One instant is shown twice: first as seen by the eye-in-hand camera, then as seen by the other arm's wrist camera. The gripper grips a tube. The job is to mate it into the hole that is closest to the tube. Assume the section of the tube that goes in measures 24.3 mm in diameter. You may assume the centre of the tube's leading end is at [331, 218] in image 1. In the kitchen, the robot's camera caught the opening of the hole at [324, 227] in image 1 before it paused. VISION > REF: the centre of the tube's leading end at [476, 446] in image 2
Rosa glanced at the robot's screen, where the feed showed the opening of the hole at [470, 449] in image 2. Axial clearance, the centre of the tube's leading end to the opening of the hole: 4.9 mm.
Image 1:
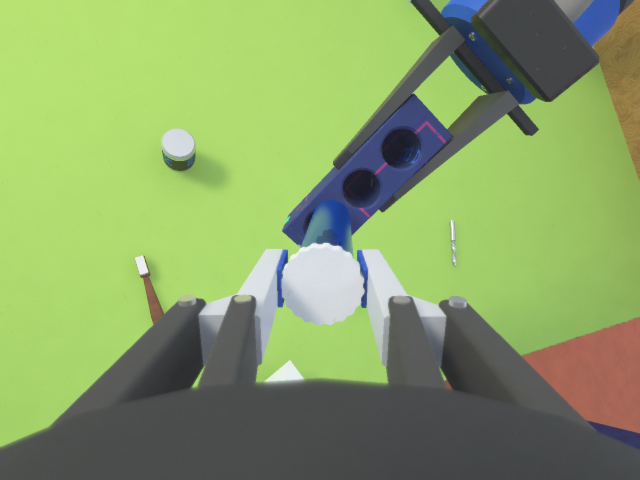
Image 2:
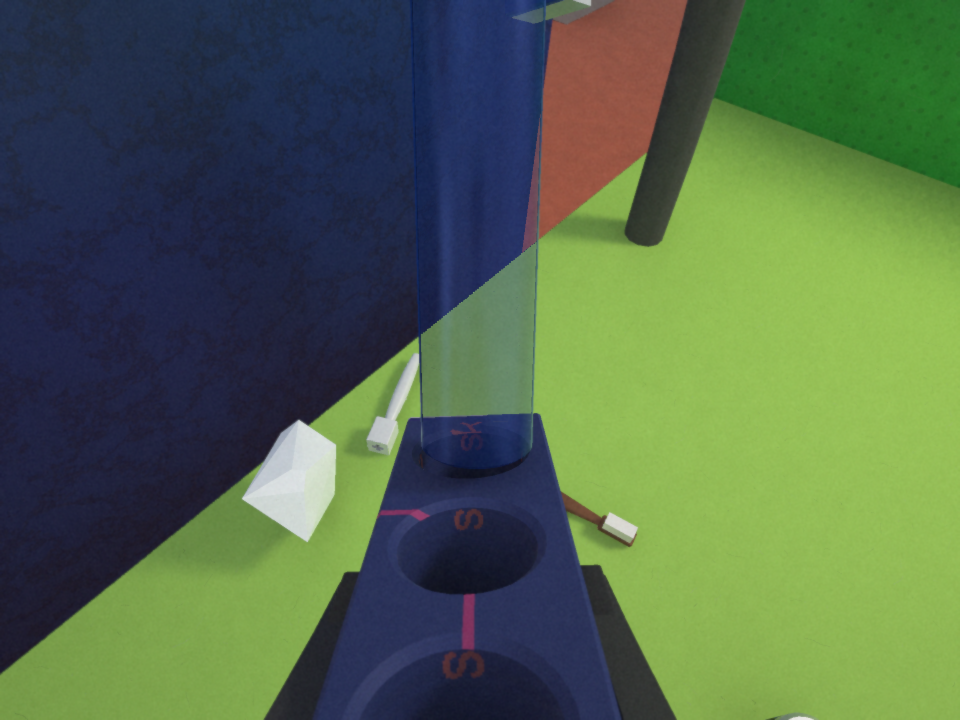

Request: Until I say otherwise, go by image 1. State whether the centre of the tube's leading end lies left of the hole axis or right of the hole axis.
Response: Right
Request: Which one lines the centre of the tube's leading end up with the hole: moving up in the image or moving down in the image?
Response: Down
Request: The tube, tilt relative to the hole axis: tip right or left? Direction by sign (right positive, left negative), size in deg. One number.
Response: 3
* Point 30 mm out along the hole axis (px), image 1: [324, 240]
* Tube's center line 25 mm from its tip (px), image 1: [330, 227]
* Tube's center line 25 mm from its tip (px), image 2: [477, 335]
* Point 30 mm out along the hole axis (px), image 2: [465, 326]
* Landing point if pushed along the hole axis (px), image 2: [477, 466]
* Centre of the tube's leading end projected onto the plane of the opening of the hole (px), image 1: [331, 216]
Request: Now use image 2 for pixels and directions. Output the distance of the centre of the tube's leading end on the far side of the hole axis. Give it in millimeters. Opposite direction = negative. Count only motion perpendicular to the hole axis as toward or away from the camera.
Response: -8.7
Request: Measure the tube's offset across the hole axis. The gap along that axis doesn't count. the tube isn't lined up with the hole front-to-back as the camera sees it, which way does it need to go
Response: back, away from the camera
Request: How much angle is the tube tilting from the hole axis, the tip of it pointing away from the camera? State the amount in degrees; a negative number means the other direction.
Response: -2
